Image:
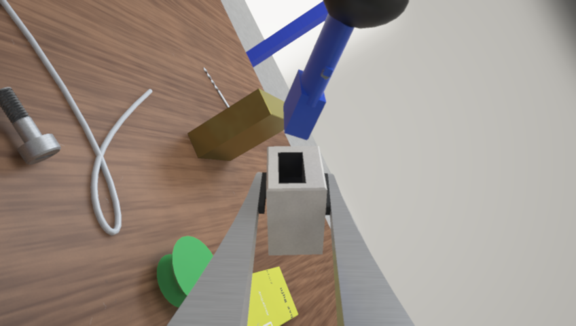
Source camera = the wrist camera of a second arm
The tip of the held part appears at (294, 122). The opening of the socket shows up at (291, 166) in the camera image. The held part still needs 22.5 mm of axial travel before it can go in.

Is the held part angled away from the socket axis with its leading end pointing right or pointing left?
left
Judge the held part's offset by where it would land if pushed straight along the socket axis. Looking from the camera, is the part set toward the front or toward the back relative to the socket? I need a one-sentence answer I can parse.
It is set toward the front.
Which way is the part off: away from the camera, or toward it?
toward
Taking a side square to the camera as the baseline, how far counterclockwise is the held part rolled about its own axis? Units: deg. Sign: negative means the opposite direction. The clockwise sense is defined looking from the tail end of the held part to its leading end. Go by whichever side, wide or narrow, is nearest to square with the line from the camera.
14
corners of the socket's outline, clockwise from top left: (277, 152), (302, 151), (306, 183), (278, 183)
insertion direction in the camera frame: [0.00, 0.83, 0.56]
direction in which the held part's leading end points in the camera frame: [-0.36, 0.76, 0.53]
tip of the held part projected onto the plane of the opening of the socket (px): (293, 170)
